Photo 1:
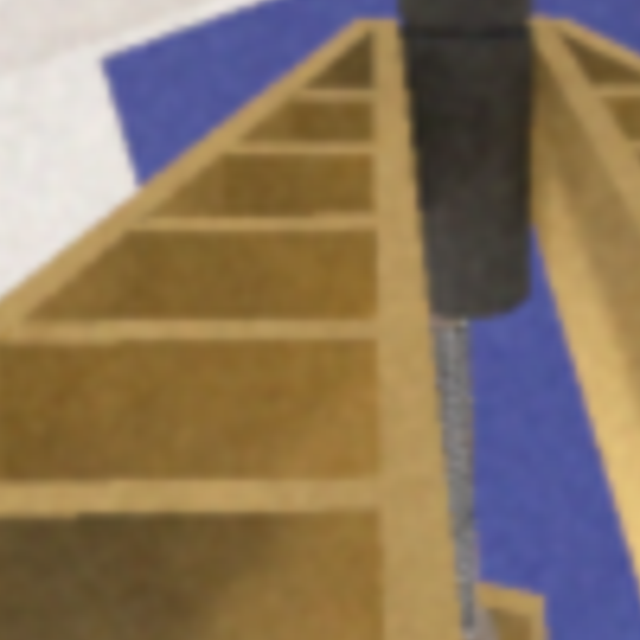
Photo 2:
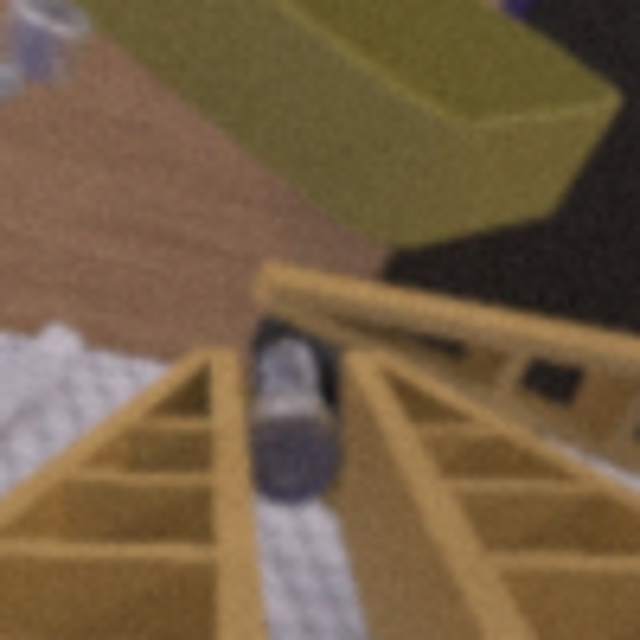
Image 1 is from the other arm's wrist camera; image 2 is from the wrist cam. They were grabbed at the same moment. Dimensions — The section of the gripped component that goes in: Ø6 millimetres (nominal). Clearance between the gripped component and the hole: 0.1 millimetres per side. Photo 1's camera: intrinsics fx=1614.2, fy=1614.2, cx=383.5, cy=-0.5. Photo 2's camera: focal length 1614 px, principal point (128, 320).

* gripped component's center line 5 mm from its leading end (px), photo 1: (438, 366)
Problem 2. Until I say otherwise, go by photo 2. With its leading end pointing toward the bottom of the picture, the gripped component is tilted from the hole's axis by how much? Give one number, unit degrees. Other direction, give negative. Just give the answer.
0
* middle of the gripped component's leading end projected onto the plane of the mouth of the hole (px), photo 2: (285, 362)
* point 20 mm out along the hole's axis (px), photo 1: (466, 507)
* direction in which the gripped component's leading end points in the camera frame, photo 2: [0.09, -0.18, 0.98]
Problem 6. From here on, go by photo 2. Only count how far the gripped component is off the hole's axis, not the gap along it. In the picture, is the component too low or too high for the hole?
It's too high in the picture.
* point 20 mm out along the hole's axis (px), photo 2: (317, 441)
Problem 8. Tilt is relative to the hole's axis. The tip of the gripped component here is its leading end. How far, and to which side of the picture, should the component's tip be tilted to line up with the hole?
2° to the left
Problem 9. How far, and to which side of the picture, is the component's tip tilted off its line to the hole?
2° to the right
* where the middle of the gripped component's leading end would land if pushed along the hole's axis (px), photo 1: (436, 277)
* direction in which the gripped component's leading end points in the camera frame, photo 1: [-0.03, -0.96, -0.27]
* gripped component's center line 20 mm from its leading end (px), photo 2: (288, 413)
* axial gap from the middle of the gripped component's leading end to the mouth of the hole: 3 mm
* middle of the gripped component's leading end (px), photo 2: (287, 369)
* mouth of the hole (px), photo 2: (306, 395)
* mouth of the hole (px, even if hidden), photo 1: (466, 294)
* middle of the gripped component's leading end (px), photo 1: (436, 314)
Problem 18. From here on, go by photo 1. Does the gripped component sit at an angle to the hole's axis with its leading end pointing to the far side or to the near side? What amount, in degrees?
near side, 2 degrees
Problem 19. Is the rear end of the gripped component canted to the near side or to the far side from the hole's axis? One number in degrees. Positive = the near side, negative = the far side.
-2
